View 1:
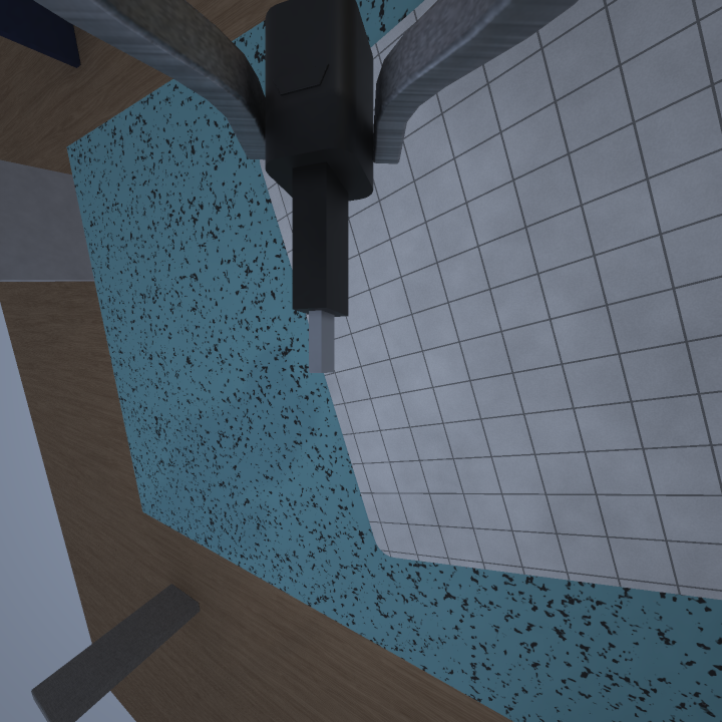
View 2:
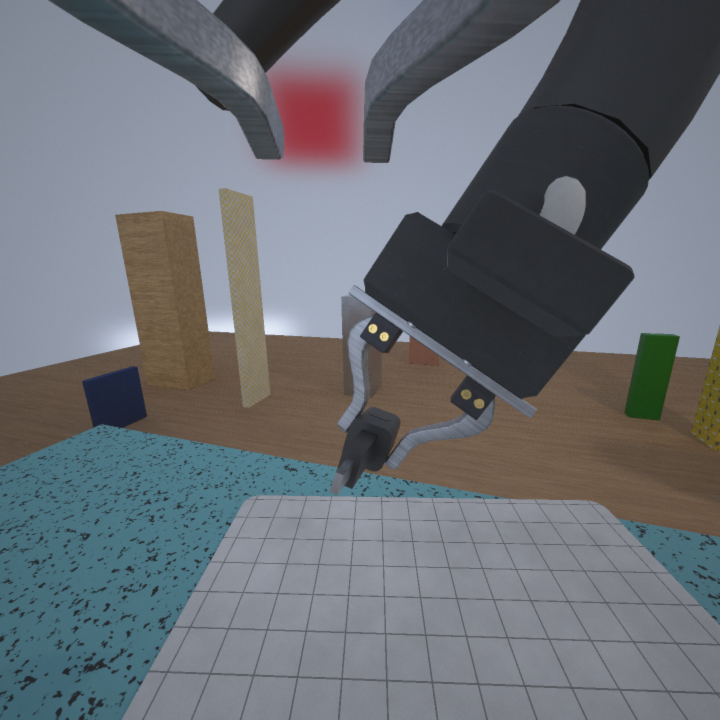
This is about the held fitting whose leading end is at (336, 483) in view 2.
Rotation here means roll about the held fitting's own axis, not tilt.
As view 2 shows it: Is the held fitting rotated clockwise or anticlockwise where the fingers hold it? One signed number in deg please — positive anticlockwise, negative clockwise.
17
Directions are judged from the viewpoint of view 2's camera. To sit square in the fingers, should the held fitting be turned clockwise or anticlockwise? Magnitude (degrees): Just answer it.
clockwise, 17°
